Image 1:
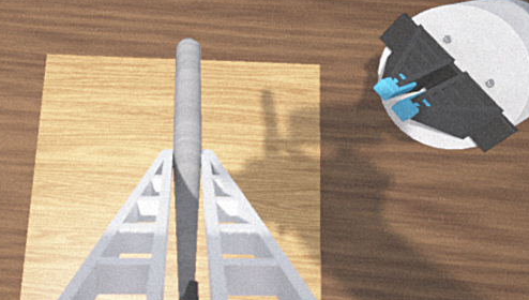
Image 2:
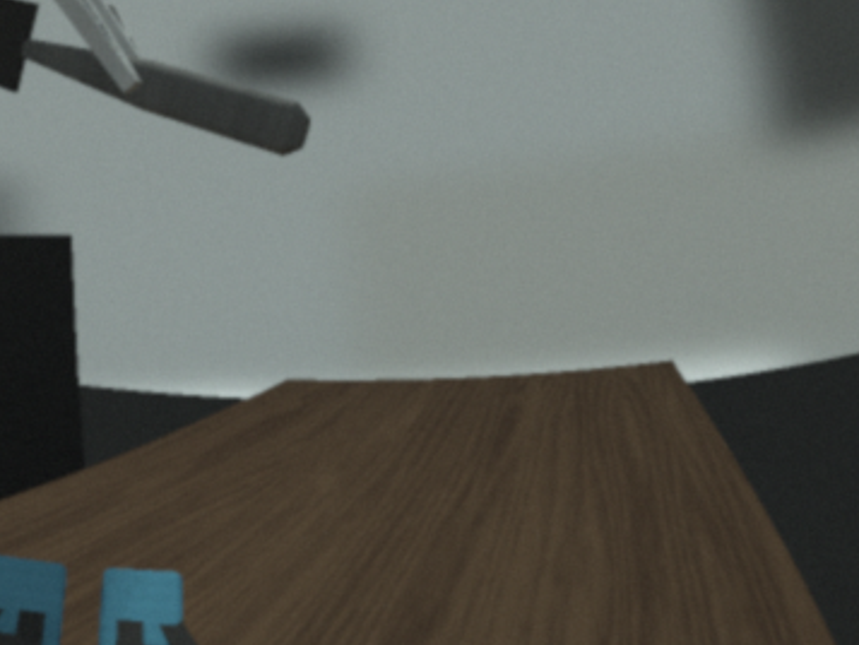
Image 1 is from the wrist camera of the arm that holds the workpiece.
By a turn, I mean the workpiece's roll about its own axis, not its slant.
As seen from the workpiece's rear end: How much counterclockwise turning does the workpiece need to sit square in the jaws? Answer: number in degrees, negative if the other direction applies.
7
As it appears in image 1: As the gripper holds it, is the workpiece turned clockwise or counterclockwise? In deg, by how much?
7° clockwise
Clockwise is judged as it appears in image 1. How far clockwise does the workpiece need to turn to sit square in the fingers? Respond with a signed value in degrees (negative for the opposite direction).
-7
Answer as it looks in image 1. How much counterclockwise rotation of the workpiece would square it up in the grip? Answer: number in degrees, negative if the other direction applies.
7
